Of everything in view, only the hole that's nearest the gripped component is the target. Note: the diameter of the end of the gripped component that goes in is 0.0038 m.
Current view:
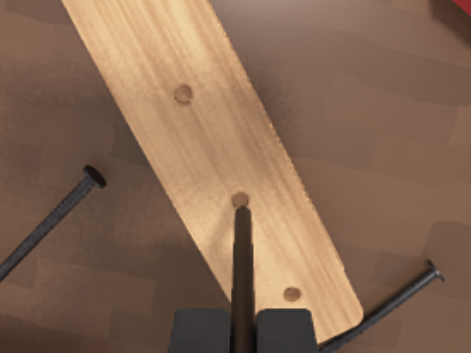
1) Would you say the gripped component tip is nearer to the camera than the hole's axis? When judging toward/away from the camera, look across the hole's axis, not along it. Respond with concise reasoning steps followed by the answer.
Tip at (243, 205), hole at (240, 201)
Gap along the axis ≈ 12.1 mm
Pushed straight in, it lands at (241, 188)
Its miss has a component of 12.3 px nearer to the camera
Scale that way ≈ 3.89 px/mm
Offset = 12.3 / 3.89 = 3.2 mm
=> yes
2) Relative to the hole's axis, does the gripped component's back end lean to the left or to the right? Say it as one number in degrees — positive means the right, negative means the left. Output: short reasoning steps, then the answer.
Tip at (243, 205)
50 mm back along its center line: (243, 317)
If it were straight, that would be at (257, 317)
The difference has a component of 14.1 px to the left
At about 6.64 px/mm, that's 14.1 / 6.64 = 2.1 mm
Its back end leans asin(2.1 / 50) = 2° that way, so its tip points to the right
=> -2
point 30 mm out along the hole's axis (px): (246, 251)
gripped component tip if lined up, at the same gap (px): (242, 219)
